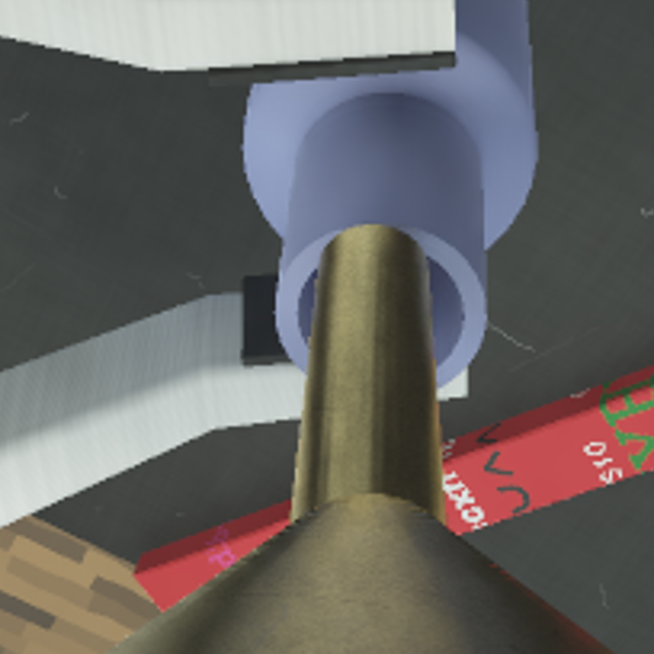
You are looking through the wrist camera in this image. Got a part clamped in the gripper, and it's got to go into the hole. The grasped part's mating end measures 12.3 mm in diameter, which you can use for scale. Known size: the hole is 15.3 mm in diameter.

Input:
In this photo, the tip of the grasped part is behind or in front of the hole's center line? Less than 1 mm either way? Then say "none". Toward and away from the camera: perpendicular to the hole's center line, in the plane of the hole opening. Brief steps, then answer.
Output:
Tip at (373, 270), hole at (380, 316)
Gap along the axis ≈ 1.7 mm
Pushed straight in, it lands at (373, 260)
Its miss has a component of 55.4 px toward the viewer
Scale that way ≈ 9.55 px/mm
Offset = 55.4 / 9.55 = 5.8 mm
Answer: In front
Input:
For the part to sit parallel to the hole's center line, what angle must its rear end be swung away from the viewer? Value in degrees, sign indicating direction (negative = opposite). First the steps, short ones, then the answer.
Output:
Tip at (373, 270)
30 mm back along its center line: (368, 509)
If it were straight, that would be at (360, 478)
The difference has a component of 31.8 px away from the viewer
At about 10.26 px/mm, that's 31.8 / 10.26 = 3.1 mm
Its rear end leans asin(3.1 / 30) = 6° that way, so its tip points toward the viewer
Answer: -6
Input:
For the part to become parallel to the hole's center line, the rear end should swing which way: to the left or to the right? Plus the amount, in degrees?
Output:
2° left
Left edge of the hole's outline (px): (297, 311)
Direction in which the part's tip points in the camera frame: [0.01, -0.74, 0.68]
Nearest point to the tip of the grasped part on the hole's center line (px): (380, 326)
